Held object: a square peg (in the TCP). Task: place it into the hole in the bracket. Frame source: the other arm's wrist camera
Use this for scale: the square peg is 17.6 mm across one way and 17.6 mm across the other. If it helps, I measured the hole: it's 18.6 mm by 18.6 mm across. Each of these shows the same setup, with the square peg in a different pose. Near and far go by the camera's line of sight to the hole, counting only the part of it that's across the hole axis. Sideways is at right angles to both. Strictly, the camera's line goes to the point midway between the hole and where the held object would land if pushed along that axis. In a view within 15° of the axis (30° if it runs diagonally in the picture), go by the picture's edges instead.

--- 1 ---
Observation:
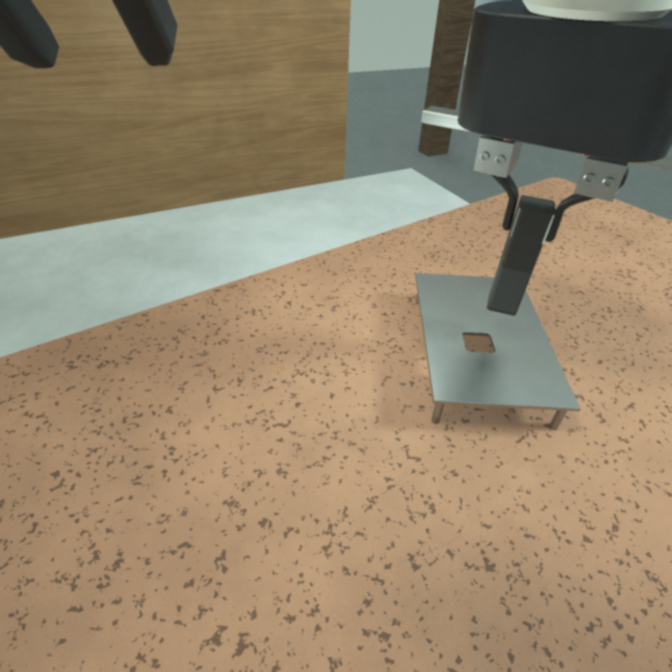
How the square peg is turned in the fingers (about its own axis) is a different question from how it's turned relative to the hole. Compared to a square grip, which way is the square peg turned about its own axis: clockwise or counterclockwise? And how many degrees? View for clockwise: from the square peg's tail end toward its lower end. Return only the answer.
15 deg counterclockwise
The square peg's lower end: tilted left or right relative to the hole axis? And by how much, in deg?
1 deg left
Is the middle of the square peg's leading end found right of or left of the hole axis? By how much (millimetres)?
6.6 mm right
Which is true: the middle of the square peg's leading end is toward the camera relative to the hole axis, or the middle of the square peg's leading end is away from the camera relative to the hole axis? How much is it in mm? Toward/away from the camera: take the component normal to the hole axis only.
13.2 mm away
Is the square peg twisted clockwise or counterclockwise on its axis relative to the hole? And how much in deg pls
16 deg clockwise
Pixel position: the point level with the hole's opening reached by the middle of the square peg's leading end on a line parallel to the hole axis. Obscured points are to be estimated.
(492, 333)

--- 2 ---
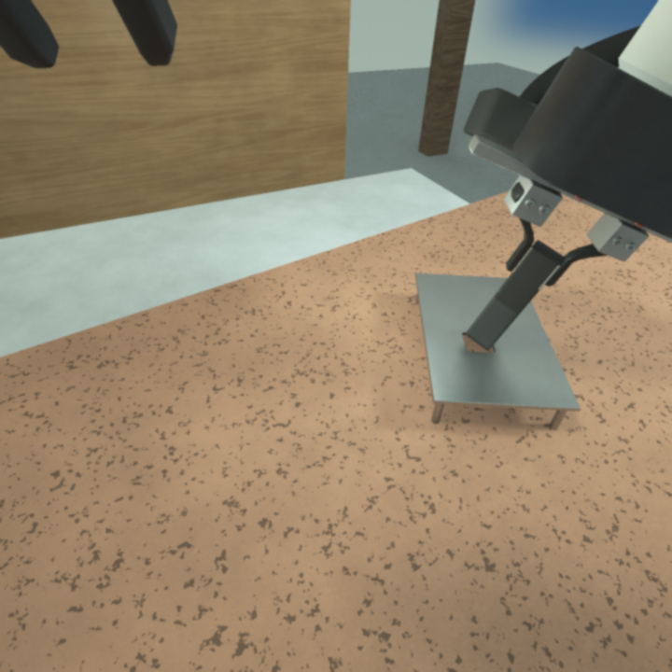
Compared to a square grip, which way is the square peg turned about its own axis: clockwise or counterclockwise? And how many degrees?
31 deg clockwise
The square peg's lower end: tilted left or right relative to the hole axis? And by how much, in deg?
18 deg left
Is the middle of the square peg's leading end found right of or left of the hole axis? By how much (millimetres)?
0.2 mm right
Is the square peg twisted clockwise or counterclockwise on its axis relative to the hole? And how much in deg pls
31 deg clockwise
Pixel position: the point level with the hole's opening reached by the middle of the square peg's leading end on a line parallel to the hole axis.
(478, 342)

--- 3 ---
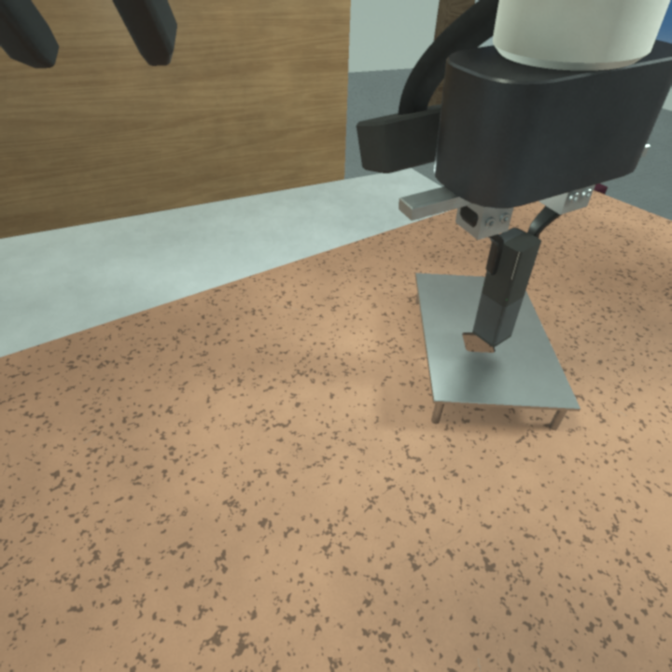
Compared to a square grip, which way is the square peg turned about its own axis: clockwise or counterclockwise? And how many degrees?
11 deg counterclockwise
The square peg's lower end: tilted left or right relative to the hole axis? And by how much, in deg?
2 deg right
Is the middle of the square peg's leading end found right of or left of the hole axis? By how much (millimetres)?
6.0 mm right
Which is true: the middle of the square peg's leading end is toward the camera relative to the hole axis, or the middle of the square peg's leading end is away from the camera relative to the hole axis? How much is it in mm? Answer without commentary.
3.3 mm toward
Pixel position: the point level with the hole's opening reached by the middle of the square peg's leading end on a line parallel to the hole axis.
(487, 348)

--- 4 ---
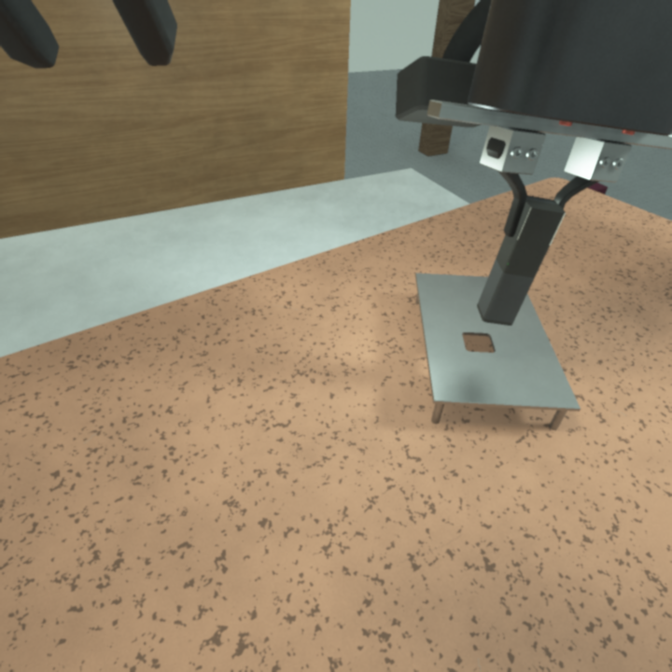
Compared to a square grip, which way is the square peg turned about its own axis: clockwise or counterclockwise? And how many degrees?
17 deg clockwise
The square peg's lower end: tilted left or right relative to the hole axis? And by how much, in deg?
5 deg left
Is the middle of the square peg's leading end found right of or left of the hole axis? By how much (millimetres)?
3.9 mm right
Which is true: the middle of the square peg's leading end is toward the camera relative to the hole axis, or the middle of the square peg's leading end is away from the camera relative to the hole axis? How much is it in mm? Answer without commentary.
10.9 mm toward
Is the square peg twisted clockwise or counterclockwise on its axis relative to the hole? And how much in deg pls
1 deg counterclockwise
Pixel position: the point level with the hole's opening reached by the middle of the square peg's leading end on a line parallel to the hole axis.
(481, 354)

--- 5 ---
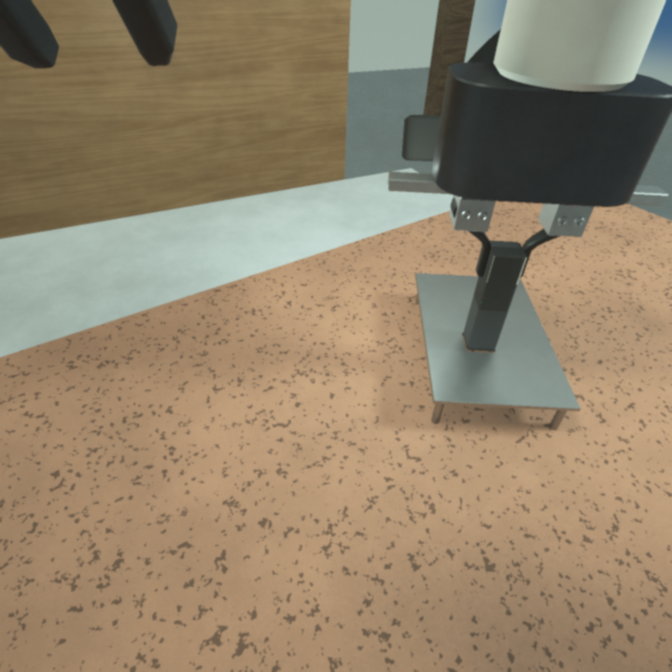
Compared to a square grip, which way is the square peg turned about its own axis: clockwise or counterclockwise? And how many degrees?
0 deg
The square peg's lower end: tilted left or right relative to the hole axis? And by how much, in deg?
0 deg
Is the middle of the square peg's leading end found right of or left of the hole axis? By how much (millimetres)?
0.0 mm
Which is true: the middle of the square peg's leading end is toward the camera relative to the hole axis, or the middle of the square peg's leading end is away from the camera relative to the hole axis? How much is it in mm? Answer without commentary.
0.0 mm
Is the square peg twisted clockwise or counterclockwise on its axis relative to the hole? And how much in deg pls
0 deg
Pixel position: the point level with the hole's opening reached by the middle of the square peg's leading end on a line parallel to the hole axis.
(478, 342)

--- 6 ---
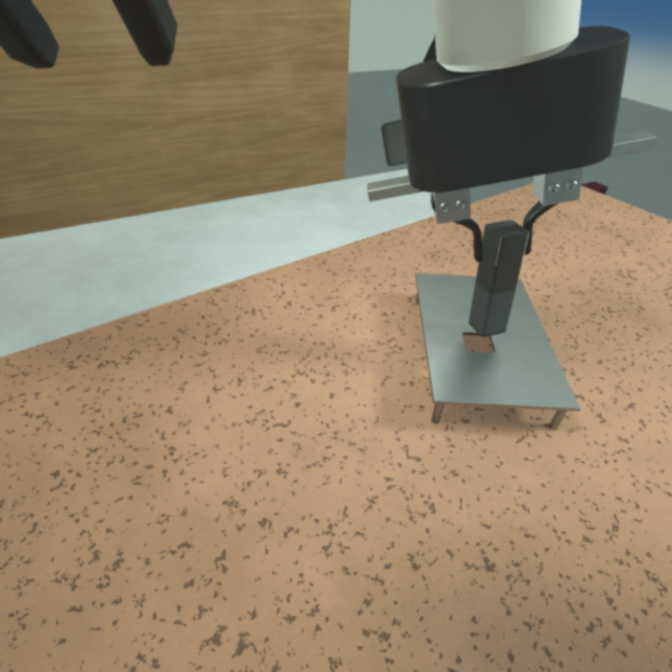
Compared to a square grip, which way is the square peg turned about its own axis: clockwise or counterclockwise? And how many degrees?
21 deg counterclockwise
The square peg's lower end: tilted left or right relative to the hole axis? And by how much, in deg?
5 deg right
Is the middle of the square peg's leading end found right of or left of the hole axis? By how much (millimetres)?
2.2 mm right
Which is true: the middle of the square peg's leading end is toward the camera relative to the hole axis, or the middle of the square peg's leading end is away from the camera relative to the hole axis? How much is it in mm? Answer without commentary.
4.8 mm away
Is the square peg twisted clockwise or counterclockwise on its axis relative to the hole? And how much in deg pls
21 deg counterclockwise
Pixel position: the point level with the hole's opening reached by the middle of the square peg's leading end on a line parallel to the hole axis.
(483, 338)

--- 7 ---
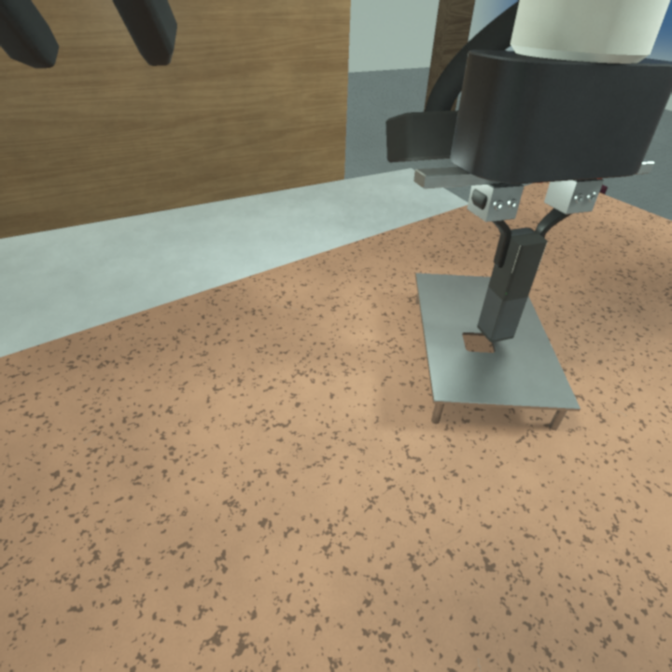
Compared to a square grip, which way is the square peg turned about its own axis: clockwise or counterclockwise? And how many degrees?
0 deg
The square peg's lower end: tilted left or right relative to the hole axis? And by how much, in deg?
1 deg right
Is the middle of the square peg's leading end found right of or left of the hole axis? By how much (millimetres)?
7.7 mm right
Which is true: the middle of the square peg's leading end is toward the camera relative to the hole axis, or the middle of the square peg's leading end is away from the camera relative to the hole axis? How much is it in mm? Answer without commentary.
6.1 mm away
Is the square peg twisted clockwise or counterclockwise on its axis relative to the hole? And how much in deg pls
20 deg counterclockwise
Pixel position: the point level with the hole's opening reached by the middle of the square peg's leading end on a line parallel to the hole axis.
(492, 340)

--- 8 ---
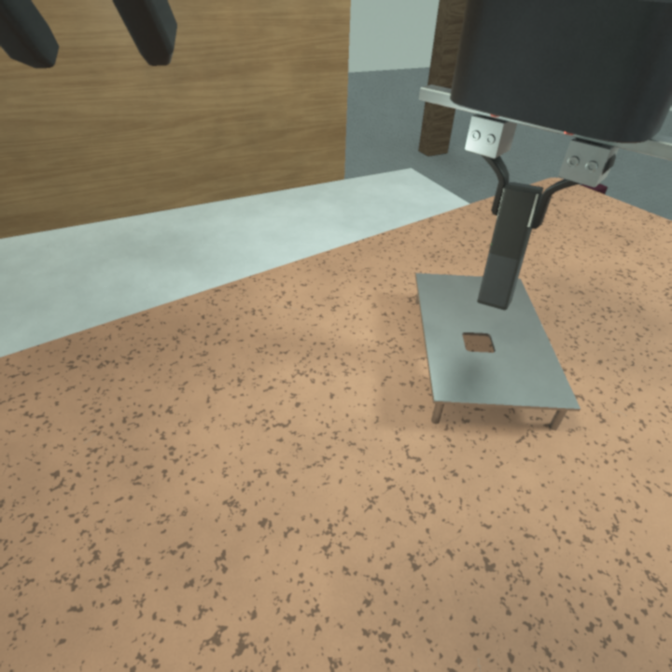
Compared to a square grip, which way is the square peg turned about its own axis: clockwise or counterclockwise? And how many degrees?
11 deg counterclockwise
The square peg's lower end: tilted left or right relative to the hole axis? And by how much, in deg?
2 deg right
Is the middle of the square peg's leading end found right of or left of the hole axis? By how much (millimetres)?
1.8 mm right
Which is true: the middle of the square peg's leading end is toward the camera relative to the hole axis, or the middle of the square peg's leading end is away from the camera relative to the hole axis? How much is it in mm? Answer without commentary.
4.5 mm away
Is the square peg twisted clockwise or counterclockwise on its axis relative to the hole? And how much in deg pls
28 deg clockwise
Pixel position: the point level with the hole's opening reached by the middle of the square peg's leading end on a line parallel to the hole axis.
(482, 338)
